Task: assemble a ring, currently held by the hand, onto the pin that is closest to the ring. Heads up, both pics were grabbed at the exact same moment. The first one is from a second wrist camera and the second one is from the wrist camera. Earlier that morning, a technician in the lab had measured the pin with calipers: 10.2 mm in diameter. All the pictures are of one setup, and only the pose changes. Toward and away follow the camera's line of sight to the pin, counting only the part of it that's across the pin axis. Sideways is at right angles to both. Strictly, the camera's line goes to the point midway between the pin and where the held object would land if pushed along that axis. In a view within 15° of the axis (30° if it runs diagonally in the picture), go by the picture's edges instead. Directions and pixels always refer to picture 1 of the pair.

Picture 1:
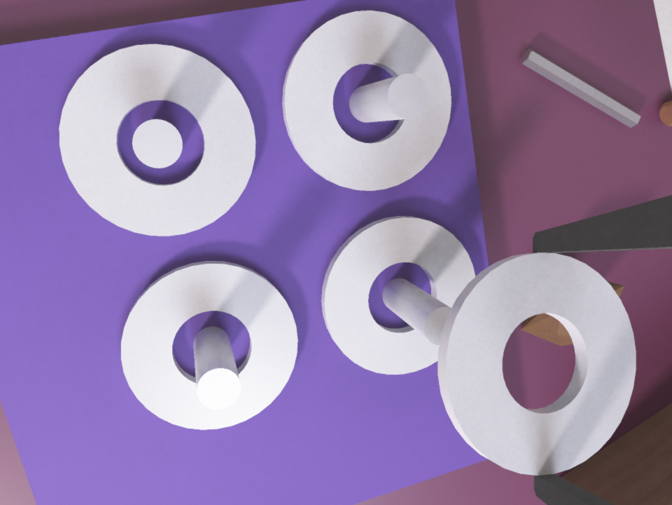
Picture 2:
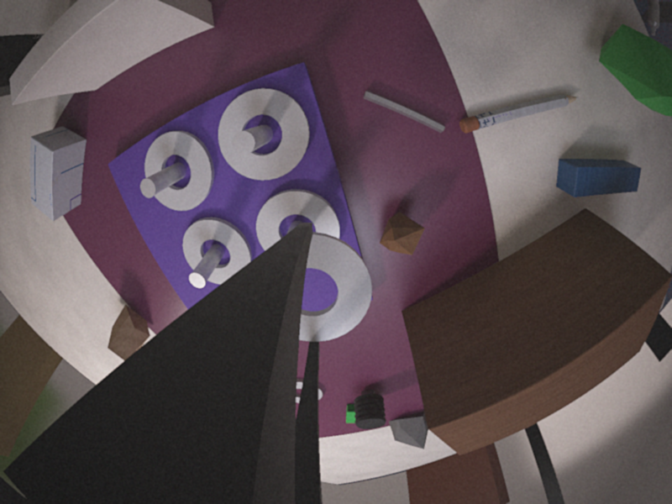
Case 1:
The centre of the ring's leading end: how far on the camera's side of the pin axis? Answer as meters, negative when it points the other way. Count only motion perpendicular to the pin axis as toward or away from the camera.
-0.0118
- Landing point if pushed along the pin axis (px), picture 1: x=487, y=331
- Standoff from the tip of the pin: 0.0216 m

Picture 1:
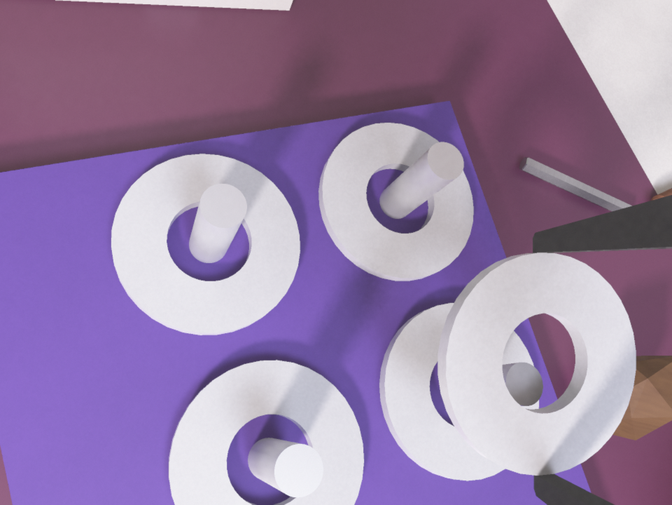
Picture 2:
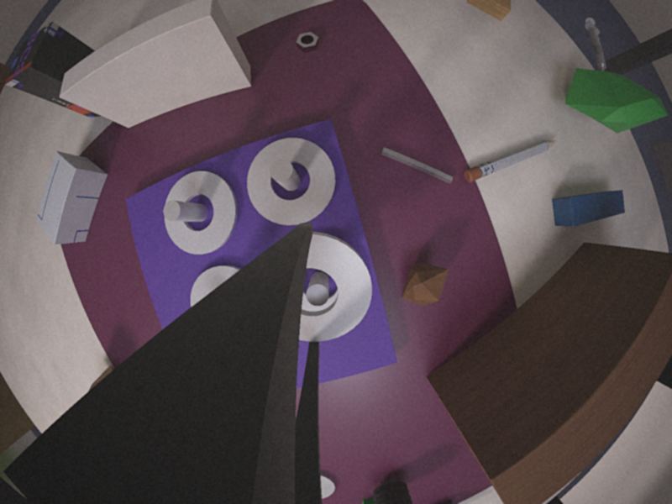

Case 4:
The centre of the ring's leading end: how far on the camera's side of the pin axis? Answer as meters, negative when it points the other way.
+0.0016
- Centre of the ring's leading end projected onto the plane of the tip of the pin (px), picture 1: x=515, y=362
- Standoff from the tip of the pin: 0.0076 m

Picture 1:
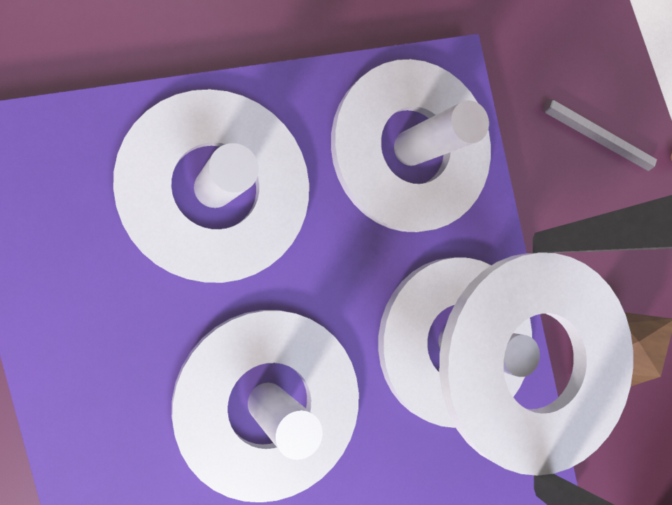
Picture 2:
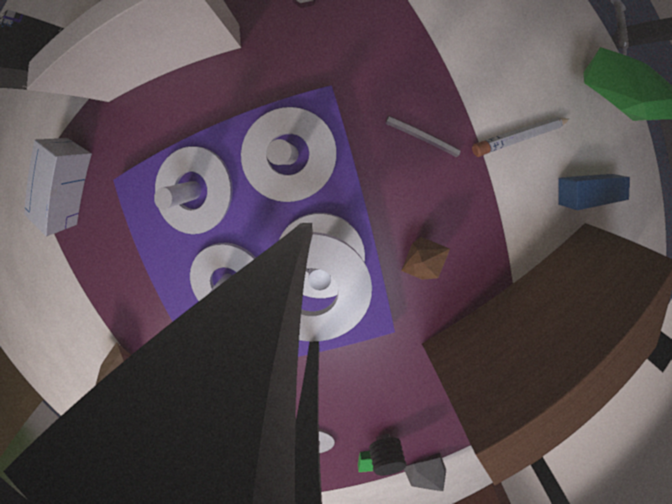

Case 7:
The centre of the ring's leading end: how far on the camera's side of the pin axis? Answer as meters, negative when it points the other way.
+0.0033
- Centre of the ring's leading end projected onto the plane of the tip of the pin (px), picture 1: x=510, y=354
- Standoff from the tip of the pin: 0.0088 m

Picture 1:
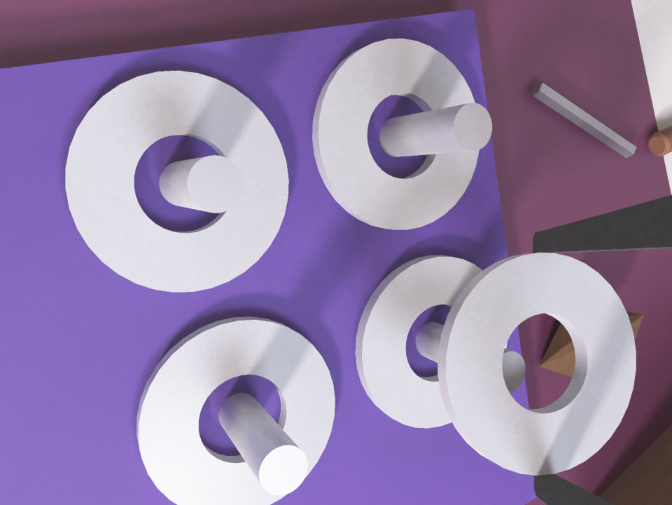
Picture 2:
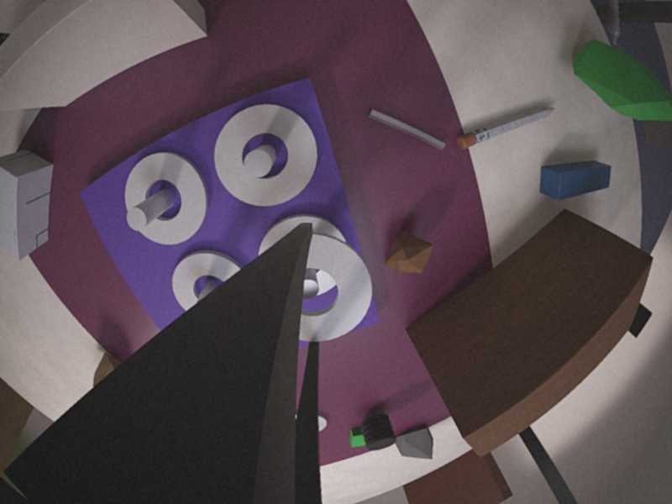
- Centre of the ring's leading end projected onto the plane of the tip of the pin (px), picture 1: x=515, y=353
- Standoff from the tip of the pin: 0.0062 m

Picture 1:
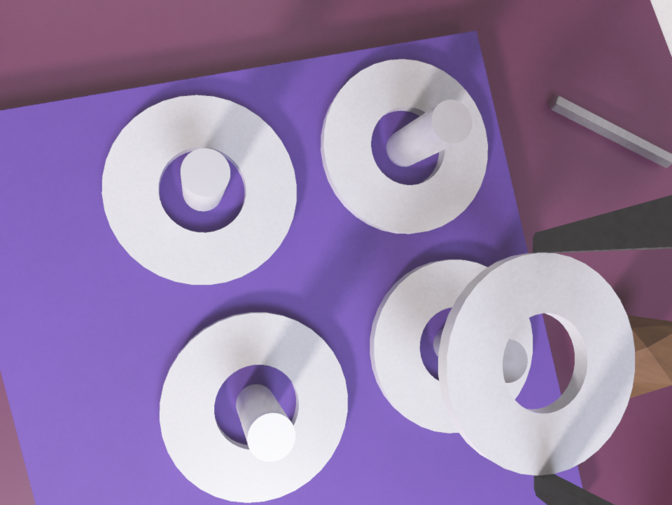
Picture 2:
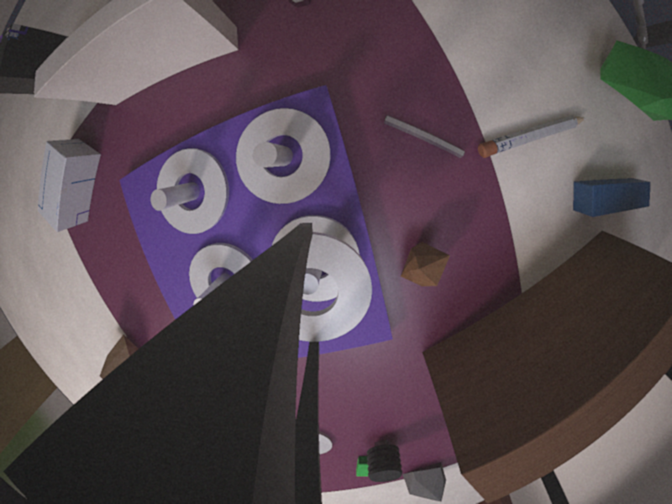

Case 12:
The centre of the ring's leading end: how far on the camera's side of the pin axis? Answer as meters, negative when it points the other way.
-0.0026
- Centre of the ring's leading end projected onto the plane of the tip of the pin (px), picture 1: x=519, y=356
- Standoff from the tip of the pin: 0.0062 m
